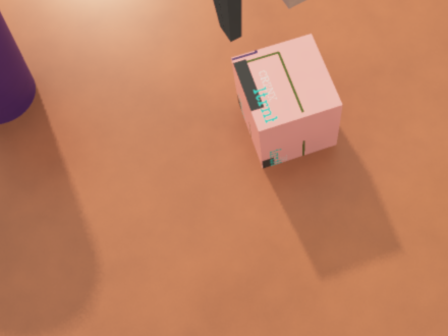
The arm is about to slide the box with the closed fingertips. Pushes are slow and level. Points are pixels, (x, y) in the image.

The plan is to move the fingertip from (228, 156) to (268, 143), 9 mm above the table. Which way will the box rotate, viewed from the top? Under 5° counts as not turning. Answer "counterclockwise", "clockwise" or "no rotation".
counterclockwise
